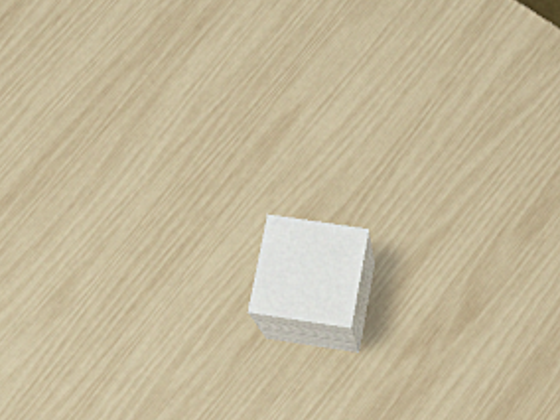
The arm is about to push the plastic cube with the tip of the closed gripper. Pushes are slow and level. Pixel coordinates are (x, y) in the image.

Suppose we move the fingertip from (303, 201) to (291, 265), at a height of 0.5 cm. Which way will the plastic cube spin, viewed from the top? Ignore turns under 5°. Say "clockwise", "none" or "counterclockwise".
counterclockwise
